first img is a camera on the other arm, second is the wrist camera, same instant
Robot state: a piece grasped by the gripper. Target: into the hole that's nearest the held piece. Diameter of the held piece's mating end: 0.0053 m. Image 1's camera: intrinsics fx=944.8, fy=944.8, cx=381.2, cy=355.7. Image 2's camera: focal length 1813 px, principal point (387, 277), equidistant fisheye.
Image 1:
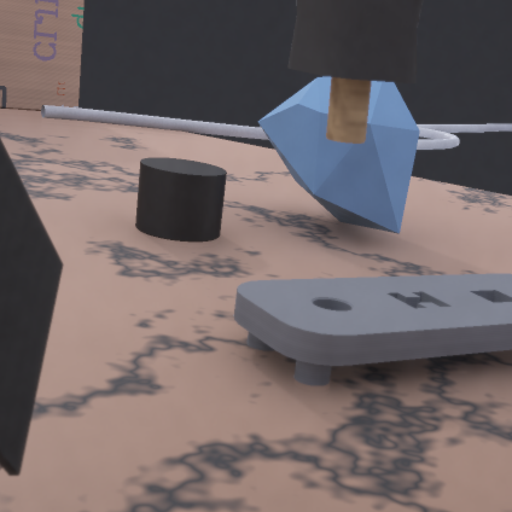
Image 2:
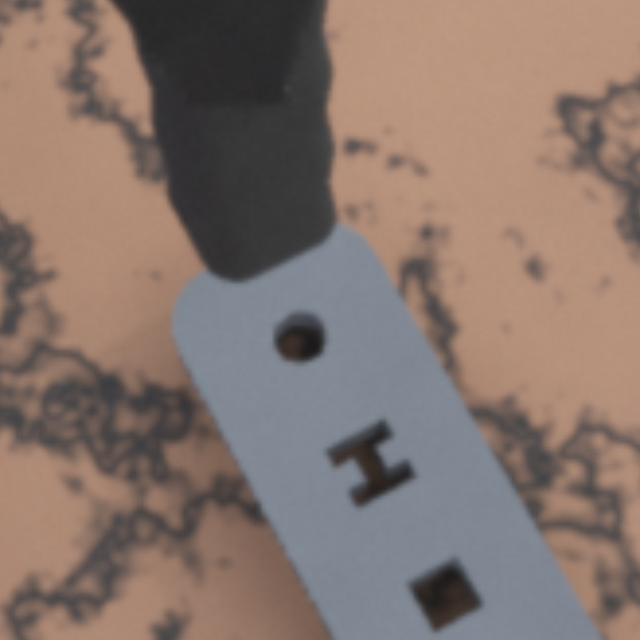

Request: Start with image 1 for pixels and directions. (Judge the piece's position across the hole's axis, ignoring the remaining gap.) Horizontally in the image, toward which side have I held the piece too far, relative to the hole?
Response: The left.
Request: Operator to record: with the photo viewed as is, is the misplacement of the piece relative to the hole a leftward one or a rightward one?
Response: Leftward
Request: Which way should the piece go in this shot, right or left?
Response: It should go right.
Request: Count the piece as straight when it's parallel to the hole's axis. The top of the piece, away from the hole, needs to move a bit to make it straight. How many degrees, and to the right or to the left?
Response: 3° to the right
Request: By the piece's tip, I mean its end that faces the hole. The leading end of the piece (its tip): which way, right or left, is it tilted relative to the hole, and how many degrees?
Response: Right, 3°
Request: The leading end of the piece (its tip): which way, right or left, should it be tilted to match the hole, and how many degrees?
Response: Left, 3°
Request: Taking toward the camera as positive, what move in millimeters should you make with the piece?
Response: -3.9 mm
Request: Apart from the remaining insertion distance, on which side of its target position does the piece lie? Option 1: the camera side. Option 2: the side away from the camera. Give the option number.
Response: 1
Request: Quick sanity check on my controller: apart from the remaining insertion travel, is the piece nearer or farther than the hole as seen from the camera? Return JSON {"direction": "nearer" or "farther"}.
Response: {"direction": "nearer"}
